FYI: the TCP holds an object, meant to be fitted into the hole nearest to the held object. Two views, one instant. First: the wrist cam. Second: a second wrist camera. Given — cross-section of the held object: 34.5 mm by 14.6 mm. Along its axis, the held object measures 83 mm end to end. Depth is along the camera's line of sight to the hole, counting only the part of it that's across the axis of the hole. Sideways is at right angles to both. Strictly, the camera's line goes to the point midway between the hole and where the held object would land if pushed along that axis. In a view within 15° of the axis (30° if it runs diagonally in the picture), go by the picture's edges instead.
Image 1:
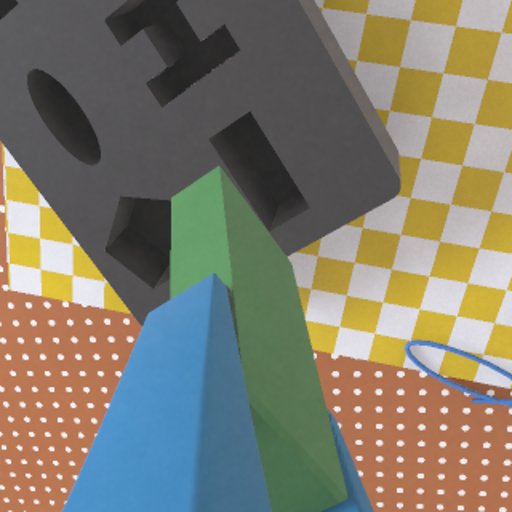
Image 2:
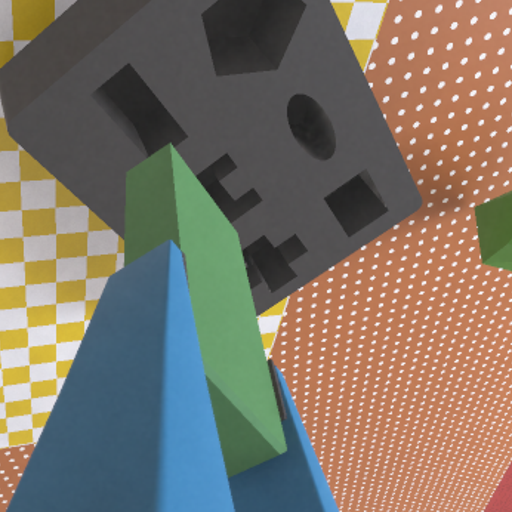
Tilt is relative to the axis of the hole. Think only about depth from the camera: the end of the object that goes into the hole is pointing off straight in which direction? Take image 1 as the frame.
Toward the camera
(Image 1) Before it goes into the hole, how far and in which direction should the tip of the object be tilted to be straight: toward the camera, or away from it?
1.6° away from the camera
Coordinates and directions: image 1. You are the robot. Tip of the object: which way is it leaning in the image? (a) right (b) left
b
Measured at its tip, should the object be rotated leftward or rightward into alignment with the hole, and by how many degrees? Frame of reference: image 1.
Rightward, 15.8°
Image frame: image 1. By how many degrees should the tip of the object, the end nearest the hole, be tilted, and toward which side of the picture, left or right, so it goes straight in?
15.8° to the right
